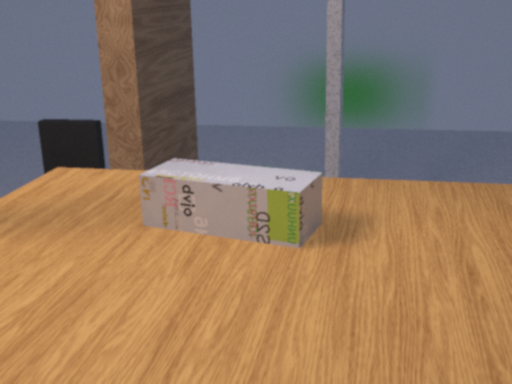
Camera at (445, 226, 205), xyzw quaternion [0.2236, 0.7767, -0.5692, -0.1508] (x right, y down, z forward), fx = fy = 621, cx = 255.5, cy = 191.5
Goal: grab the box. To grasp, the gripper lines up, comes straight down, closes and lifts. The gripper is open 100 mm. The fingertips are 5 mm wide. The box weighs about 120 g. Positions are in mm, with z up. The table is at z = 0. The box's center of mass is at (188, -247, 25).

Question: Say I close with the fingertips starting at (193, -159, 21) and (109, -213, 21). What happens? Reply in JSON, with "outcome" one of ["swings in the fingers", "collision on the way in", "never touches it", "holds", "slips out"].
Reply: {"outcome": "holds"}
